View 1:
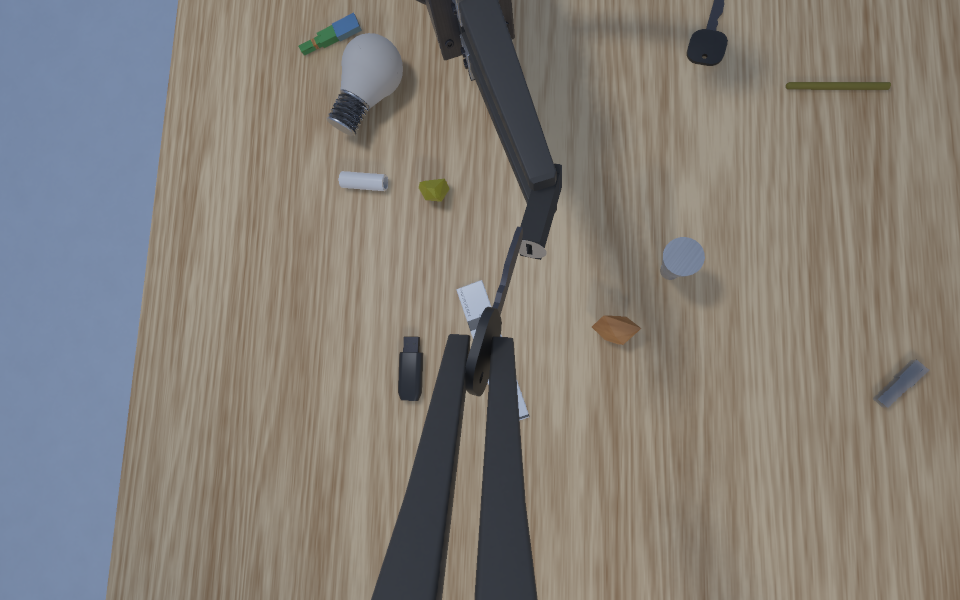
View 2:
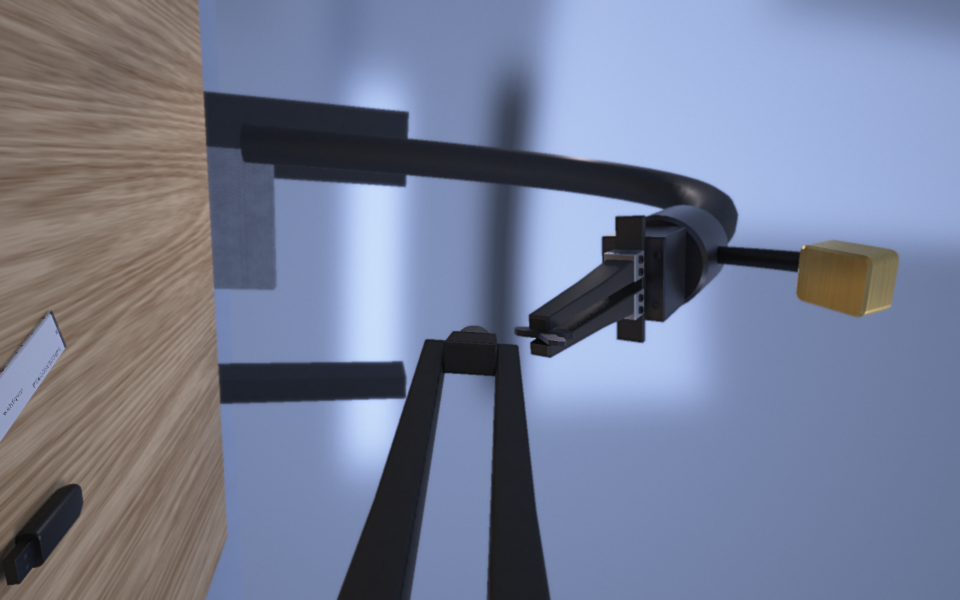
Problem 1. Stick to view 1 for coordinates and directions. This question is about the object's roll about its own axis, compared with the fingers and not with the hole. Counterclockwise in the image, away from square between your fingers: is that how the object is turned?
Yes
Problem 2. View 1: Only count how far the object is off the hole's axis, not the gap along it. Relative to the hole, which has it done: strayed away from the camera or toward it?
toward
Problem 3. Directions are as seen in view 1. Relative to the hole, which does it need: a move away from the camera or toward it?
away
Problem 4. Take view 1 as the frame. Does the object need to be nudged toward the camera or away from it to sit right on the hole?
Away from it
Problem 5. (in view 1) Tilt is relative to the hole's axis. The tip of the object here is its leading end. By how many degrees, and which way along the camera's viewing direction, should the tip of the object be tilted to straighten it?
3° away from the camera
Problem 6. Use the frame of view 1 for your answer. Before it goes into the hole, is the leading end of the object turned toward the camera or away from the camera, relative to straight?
toward
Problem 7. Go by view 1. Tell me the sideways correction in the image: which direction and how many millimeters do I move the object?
Right, 5.5 mm
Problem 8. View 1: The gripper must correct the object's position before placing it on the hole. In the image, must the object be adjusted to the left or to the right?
To the right
